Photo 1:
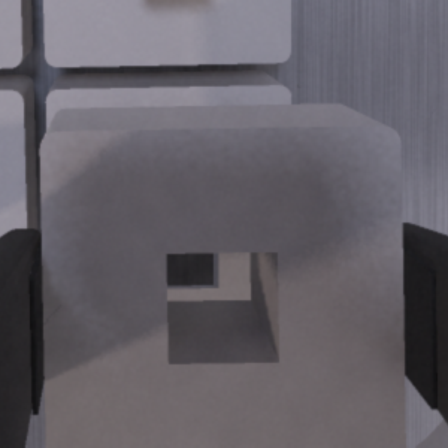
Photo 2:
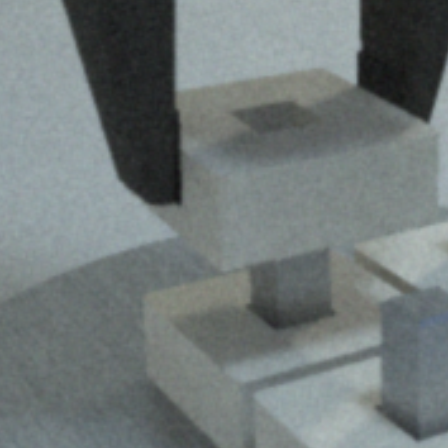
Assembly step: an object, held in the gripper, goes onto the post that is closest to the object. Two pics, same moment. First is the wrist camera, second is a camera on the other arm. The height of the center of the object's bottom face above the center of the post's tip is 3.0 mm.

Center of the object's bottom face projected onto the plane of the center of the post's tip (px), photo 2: (277, 217)
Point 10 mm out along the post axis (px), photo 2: (286, 165)
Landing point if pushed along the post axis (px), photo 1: (201, 246)
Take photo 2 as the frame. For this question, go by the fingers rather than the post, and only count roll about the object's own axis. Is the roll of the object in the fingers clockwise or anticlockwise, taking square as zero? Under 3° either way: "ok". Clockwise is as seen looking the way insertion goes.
ok
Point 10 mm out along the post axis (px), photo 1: (189, 284)
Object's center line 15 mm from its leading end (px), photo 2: (276, 132)
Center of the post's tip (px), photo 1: (182, 255)
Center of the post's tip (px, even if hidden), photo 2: (288, 212)
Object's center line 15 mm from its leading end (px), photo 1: (218, 297)
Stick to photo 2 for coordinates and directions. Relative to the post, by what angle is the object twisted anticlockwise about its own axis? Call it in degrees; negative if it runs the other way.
0
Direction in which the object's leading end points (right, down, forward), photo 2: [-0.01, 0.95, 0.32]
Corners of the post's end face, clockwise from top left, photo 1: (150, 225), (212, 224), (213, 285), (151, 286)
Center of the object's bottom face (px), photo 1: (203, 254)
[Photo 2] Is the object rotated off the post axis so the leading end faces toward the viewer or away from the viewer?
Away
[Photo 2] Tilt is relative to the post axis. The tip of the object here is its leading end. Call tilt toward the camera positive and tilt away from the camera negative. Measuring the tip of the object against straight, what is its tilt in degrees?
-2°
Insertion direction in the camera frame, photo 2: [0.02, 0.96, 0.28]
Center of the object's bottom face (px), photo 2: (276, 203)
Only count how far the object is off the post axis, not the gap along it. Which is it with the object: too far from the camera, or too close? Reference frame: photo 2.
Too close to the camera, 3 mm.
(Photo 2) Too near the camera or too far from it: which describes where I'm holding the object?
Too near the camera.
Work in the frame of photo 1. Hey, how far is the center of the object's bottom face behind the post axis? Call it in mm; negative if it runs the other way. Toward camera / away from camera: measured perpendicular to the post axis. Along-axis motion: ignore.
-1
